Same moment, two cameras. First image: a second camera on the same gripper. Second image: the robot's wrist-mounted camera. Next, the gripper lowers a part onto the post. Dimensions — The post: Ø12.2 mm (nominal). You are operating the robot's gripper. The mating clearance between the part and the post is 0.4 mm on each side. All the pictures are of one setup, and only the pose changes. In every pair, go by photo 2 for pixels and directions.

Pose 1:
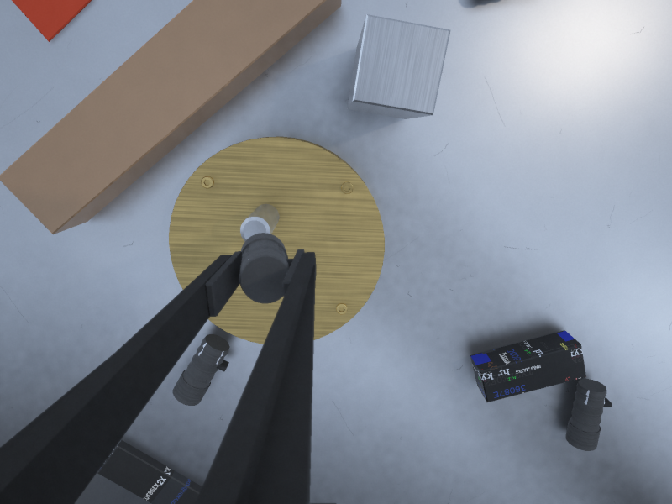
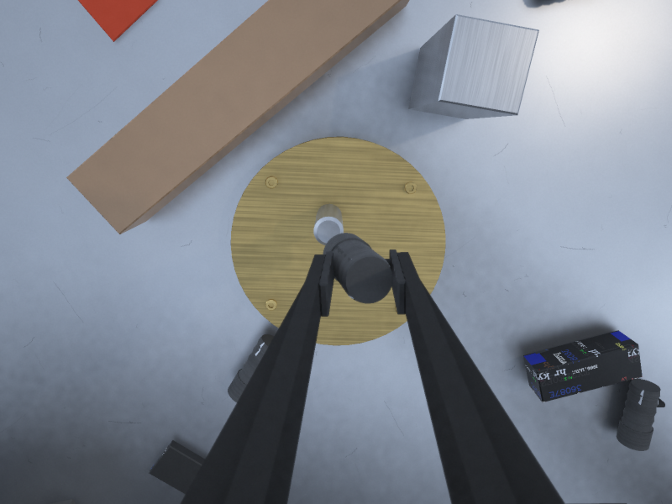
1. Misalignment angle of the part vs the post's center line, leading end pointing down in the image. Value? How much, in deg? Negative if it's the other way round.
4
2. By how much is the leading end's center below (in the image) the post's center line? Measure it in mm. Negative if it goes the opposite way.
4.3
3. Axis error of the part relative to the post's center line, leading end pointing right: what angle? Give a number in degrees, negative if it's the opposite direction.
-10
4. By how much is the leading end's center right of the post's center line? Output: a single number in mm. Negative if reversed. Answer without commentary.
6.2
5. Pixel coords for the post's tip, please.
(328, 231)
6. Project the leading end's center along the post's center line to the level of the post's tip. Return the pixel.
(343, 242)

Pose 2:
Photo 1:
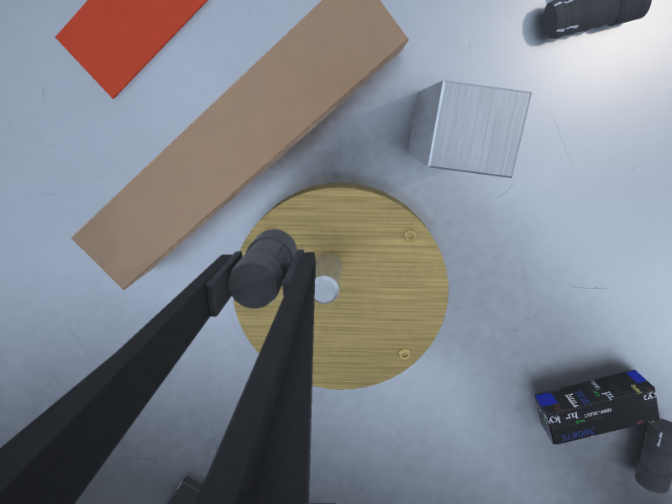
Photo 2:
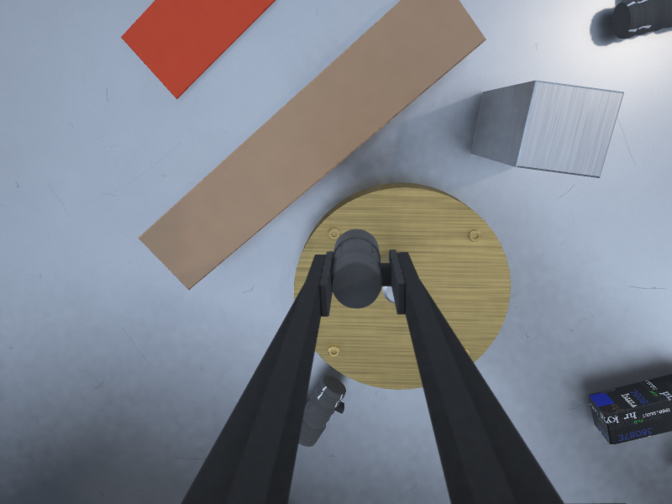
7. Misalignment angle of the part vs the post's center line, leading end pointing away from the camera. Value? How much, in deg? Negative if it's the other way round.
0
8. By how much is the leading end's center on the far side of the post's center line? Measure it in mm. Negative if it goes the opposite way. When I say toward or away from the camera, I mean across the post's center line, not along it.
-22.7
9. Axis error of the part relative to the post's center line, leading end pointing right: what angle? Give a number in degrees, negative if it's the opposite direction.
0
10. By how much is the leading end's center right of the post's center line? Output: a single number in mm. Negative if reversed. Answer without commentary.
-13.7
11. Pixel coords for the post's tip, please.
(398, 291)
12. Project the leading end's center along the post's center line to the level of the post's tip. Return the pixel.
(356, 242)

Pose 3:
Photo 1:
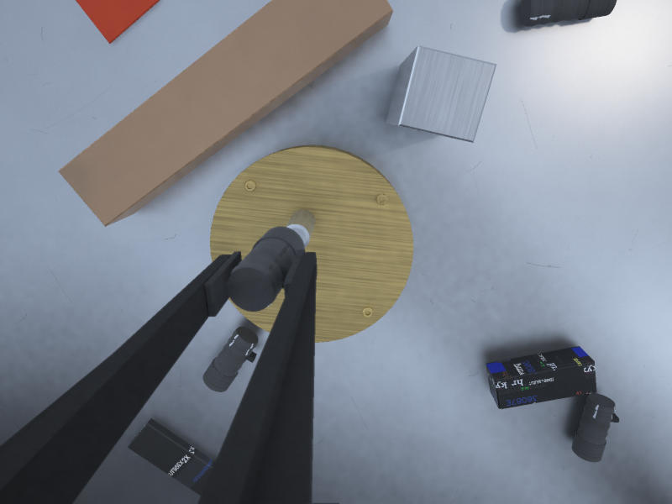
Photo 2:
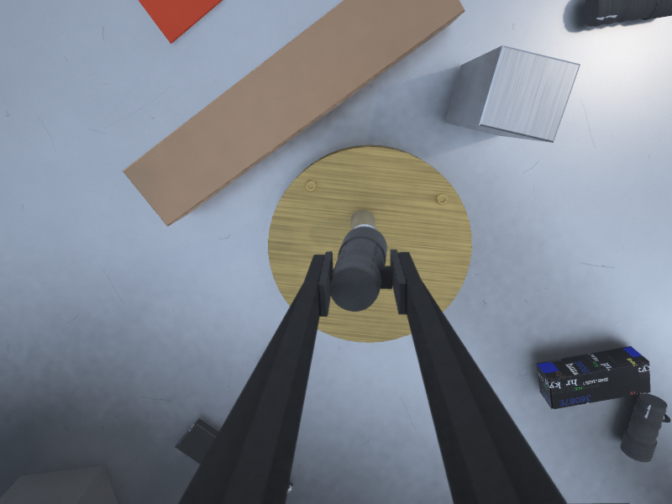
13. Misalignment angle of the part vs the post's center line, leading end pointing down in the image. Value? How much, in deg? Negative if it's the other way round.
-3
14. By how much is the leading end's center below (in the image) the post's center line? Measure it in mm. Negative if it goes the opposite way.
-4.5
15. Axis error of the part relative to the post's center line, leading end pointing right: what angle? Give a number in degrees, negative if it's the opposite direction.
7
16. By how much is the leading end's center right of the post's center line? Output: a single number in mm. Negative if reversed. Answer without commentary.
-0.8
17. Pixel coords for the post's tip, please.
(364, 238)
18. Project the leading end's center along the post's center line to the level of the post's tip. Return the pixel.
(362, 228)
